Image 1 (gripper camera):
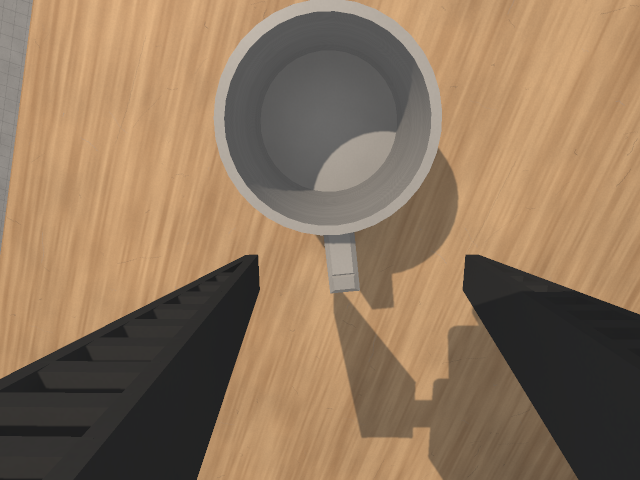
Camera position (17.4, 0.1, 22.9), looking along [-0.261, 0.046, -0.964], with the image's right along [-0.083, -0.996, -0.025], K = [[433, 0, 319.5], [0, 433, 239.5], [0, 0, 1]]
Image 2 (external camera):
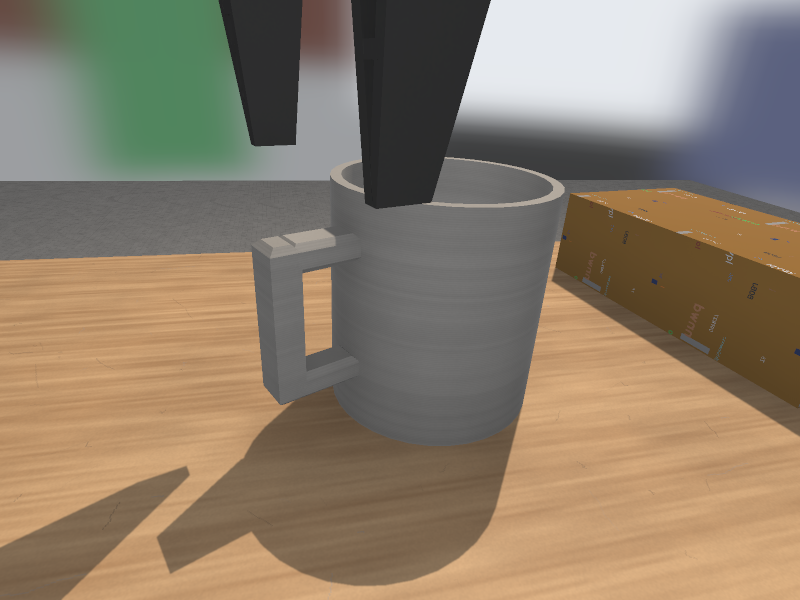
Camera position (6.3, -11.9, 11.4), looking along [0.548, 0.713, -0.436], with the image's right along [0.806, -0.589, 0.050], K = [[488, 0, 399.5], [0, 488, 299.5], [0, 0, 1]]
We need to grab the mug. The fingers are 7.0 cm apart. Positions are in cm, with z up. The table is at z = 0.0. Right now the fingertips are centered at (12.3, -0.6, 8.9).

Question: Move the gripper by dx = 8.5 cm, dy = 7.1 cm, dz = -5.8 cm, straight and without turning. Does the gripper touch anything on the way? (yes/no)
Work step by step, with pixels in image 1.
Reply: Path of the gripper's tip: (360, 272) to (174, 51)
Height above the table: 8.9 cm to 3.0 cm
After 3.0 cm, a finger hits the mug at (410, 194).
Answer: yes

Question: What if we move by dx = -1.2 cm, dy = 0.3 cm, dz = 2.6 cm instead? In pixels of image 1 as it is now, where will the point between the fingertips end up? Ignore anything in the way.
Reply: (358, 343)

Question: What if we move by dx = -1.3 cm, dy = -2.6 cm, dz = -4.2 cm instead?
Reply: (414, 263)
